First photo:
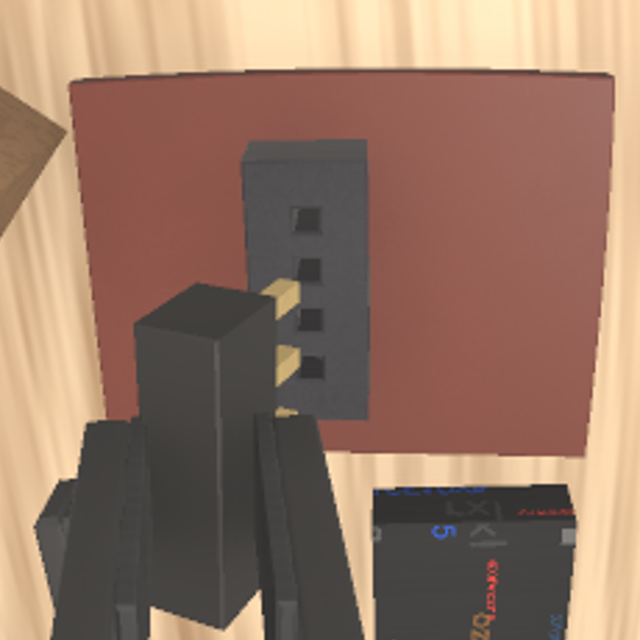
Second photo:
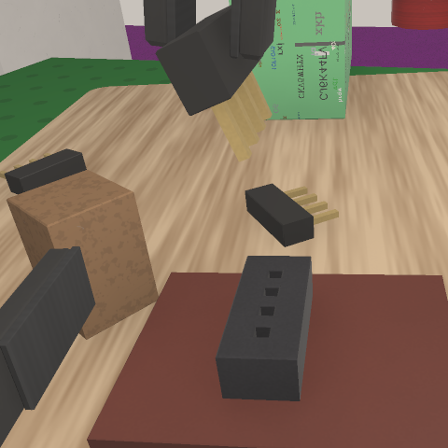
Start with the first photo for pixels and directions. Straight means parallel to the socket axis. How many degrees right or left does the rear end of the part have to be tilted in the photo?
20.9° right.

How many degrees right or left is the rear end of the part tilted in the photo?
20.9° left.

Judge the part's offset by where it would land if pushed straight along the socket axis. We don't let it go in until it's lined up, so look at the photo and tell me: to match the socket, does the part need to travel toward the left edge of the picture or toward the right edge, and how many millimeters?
Toward the right edge, 1 mm

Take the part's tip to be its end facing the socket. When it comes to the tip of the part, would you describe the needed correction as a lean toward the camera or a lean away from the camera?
Away

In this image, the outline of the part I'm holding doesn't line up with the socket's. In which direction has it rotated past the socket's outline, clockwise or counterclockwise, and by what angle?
Clockwise, 2.2°.

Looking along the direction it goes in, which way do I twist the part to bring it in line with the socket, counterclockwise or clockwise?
Twist it 2.2° counterclockwise.

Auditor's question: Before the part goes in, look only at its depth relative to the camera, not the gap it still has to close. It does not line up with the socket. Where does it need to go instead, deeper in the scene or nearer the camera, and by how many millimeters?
Deeper in the scene, 5 mm

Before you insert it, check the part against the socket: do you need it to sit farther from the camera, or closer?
Farther

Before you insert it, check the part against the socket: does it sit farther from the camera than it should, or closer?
Closer
